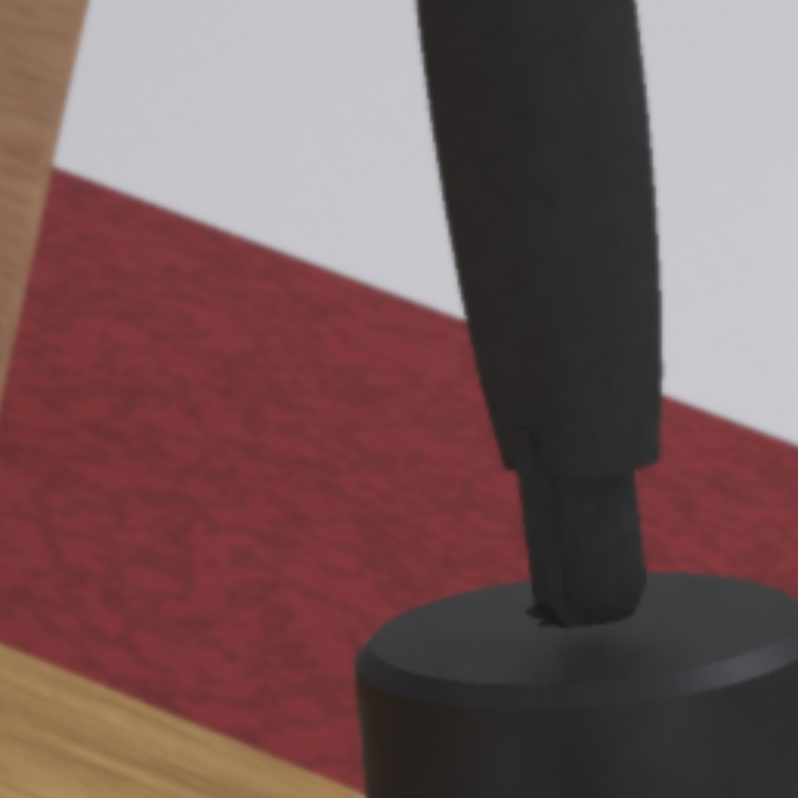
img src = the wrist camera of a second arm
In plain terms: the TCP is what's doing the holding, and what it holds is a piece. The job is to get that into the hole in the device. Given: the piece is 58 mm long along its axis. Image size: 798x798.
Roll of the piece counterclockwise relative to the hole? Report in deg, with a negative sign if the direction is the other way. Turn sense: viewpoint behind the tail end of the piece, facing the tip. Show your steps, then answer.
Across its tip, its midline runs from (565, 626) to (632, 604)
Matched to the hole, that would run from (583, 627) to (615, 603)
So it's rolled about 29° clockwise
So: -29
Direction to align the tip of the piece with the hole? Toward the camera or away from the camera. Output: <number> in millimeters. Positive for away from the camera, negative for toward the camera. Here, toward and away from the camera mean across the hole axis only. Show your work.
Tip at (599, 615), hole at (581, 607)
Gap along the axis ≈ 1.4 mm
Pushed straight in, it lands at (601, 636)
Its miss has a component of 30.2 px toward the camera
Scale that way ≈ 3.82 px/mm
Offset = 30.2 / 3.82 = 7.9 mm
So: 7.9
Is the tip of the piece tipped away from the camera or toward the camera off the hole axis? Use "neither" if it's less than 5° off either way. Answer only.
neither
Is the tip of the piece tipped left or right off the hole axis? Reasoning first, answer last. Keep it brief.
Tip at (599, 615)
30 mm back along its center line: (540, 135)
If it were straight, that would be at (566, 133)
The difference has a component of 25.9 px left
At about 16.65 px/mm, that's 25.9 / 16.65 = 1.6 mm
Its tail end leans asin(1.6 / 30) = 3° that way, so its tip points right
So: right
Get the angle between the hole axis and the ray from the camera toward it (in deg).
76°
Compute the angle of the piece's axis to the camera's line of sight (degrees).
75°
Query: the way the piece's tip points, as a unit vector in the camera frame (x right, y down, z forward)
[0.10, 0.97, 0.20]
